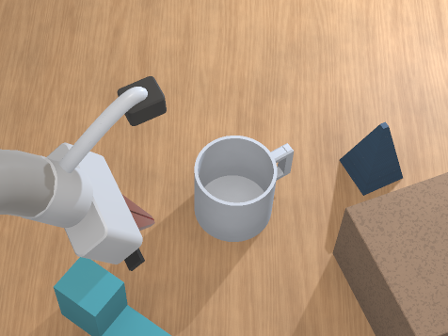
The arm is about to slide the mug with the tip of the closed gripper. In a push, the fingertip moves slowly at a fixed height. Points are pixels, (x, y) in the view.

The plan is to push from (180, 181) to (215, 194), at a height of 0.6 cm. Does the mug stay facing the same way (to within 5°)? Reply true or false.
true
